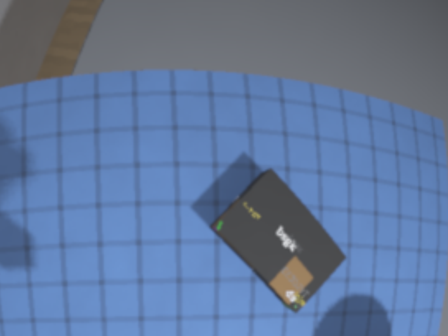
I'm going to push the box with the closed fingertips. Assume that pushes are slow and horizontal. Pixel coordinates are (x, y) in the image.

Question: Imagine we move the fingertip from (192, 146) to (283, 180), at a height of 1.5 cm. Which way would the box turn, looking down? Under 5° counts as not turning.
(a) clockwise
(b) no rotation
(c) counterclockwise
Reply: a
